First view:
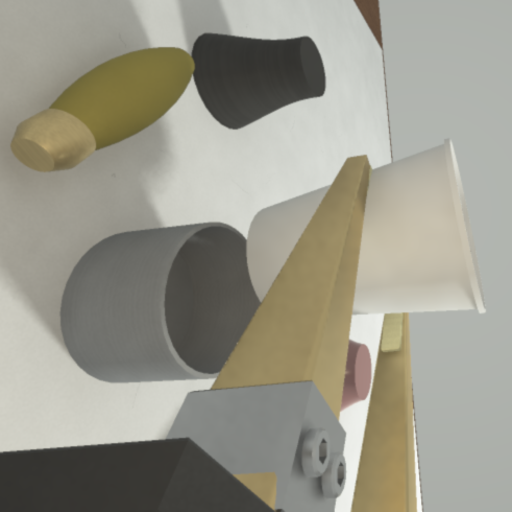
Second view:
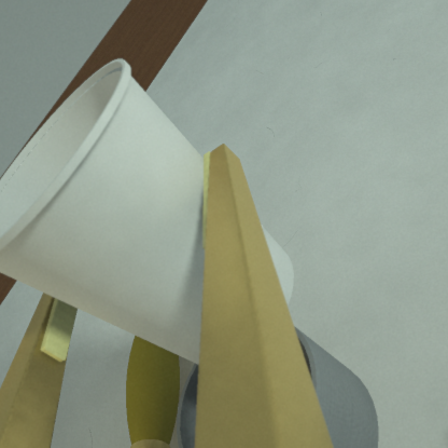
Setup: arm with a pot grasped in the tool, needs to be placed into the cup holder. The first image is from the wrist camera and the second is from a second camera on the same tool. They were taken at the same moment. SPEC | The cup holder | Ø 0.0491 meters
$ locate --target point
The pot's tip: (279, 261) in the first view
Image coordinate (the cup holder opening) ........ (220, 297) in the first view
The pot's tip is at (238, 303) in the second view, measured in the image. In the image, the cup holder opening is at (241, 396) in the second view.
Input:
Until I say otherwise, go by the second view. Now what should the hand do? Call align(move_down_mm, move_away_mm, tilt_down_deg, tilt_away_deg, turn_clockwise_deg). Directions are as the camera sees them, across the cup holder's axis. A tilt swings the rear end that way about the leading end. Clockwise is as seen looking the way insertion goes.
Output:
align(22.4, -12.9, 1, -6, 0)
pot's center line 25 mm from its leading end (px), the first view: (338, 249)
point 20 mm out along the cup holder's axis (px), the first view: (274, 292)
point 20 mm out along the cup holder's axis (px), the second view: (196, 368)
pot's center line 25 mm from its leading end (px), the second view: (182, 261)
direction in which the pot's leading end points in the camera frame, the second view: [0.70, 0.59, 0.40]
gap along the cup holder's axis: 9.1 mm
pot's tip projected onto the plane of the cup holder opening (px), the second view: (255, 316)
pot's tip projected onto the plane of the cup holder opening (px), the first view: (258, 263)
